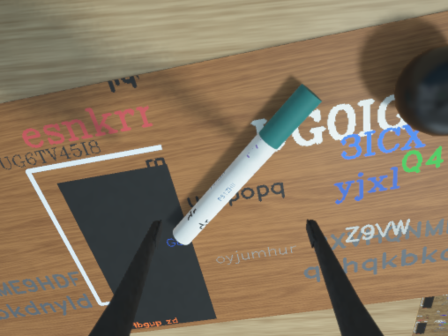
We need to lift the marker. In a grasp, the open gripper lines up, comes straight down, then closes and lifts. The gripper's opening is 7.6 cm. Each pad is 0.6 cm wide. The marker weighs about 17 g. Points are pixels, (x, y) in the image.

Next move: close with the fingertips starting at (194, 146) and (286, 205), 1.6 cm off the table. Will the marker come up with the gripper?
No
